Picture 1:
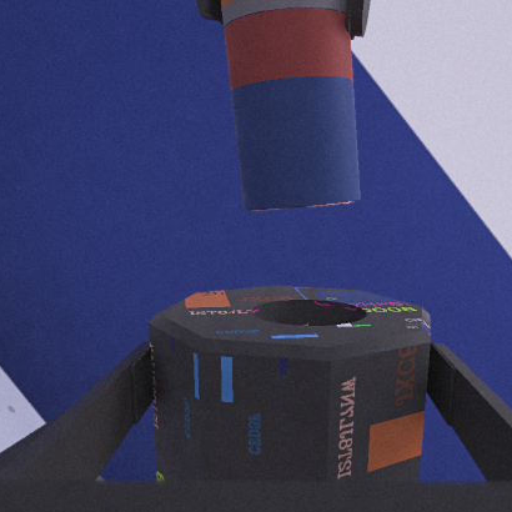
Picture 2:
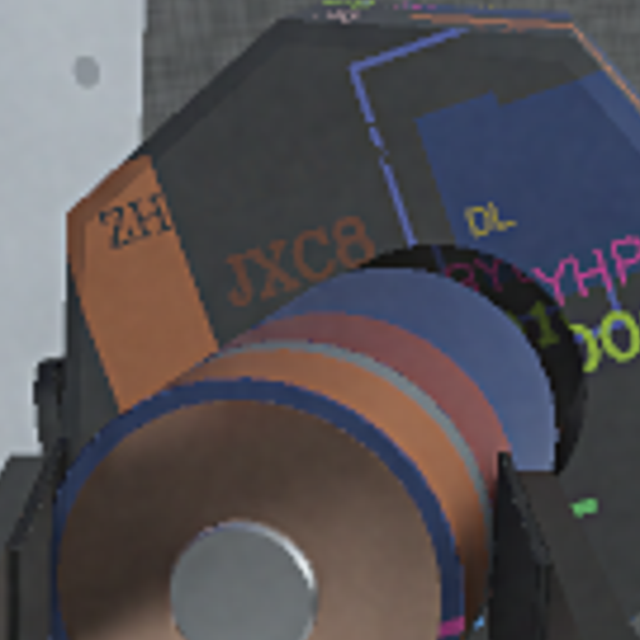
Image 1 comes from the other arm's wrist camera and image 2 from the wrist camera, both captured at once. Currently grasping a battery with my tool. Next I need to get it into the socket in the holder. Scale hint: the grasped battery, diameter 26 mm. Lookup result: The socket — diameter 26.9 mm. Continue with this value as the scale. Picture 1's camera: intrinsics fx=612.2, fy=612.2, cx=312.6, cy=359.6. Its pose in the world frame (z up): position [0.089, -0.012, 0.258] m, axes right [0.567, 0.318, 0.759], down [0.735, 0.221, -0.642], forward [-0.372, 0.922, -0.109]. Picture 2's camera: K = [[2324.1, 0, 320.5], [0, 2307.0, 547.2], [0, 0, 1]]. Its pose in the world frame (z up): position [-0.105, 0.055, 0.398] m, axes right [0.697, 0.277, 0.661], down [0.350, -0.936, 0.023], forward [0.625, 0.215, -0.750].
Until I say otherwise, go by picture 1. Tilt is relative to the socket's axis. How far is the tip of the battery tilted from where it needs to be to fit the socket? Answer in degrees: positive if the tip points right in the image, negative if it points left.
+6.2°

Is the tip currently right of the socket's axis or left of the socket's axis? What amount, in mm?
2.0 mm left

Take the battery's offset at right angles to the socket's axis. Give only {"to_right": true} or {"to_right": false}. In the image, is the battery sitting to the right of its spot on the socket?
{"to_right": false}

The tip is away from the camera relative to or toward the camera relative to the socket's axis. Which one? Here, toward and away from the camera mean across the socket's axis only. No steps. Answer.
Away

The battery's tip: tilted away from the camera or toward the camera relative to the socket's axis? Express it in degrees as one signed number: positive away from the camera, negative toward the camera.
-1.5

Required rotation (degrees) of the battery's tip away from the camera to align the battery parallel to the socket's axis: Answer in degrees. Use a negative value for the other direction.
+1.5
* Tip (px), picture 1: (302, 205)
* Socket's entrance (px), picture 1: (308, 311)
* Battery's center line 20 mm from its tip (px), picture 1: (294, 109)
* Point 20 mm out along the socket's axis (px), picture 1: (310, 223)
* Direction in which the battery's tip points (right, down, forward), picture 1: [0.08, 0.96, 0.27]
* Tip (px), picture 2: (393, 428)
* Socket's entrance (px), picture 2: (435, 393)
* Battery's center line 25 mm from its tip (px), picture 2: (330, 498)
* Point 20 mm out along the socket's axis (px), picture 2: (424, 441)
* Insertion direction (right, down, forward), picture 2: [0.10, -0.26, 0.96]
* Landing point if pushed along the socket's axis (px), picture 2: (411, 372)
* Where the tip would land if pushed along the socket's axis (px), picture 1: (300, 309)
